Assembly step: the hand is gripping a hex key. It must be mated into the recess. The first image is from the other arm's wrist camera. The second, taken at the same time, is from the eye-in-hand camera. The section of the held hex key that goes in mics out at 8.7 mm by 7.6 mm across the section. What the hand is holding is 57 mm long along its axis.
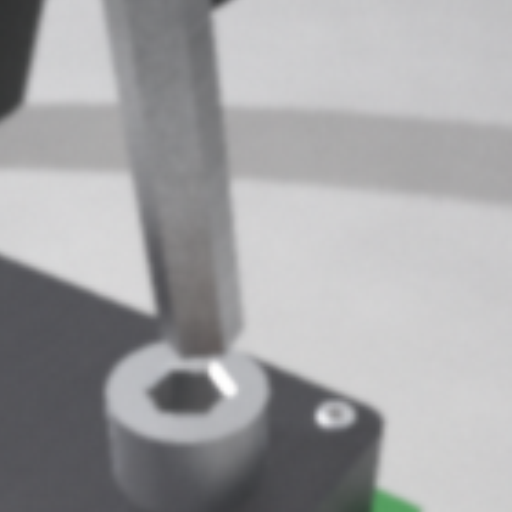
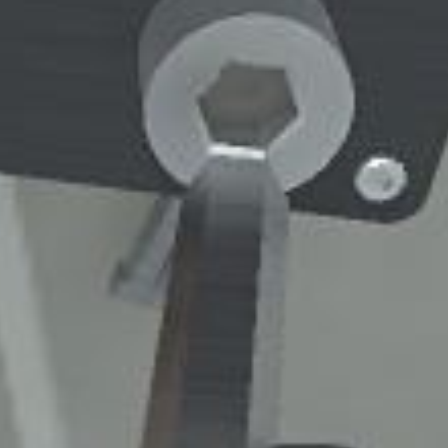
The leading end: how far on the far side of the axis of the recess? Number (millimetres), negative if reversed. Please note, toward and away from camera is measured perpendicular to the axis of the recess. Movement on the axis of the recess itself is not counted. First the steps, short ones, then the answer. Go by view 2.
View 2: leading end at [236, 194], recess at [248, 110]
View 1: leading end at [202, 335], recess at [187, 387]
Let g be the gap along the axis, d the offset away from view 2's camera, and s the offset to the right in view 2
s ≈ -2.4 mm
In view 2 it looks 6.5 mm out along the axis: 0.47 g + 0.88 d + 0.02 s = 6.5
In view 1 it looks 5.3 mm out along the axis: 0.77 g - 0.16 d + 0.61 s = 5.3
Solving: g = 9.3 mm, d = 2.5 mm
Final answer: 2.5
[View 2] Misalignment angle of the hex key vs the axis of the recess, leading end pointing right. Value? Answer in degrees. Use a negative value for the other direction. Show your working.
Leading end at [236, 194]
30 mm back along its center line: [213, 410]
If it were straight, that would be at [280, 422]
The difference has a component of 62.6 px left
At about 15.22 px/mm, that's 62.6 / 15.22 = 4.1 mm
Its back end leans asin(4.1 / 30) = 8° that way, so its leading end points right
Final answer: 8
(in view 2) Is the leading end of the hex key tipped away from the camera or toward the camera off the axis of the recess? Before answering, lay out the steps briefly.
Leading end at [236, 194]
30 mm back along its center line: [213, 410]
If it were straight, that would be at [280, 422]
The difference has a component of 21.0 px toward the camera
At about 11.77 px/mm, that's 21.0 / 11.77 = 1.8 mm
Its back end leans asin(1.8 / 30) = 3° that way, so its leading end points away from the camera
Final answer: Away
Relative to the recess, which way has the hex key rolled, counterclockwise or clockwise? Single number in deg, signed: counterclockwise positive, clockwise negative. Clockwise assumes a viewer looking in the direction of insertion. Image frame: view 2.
7
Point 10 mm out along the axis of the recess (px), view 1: [185, 314]
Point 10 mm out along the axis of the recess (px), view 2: [261, 167]
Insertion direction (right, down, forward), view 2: [0.05, -0.55, 0.83]
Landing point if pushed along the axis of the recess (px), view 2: [225, 140]
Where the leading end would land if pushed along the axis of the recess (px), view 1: [203, 404]
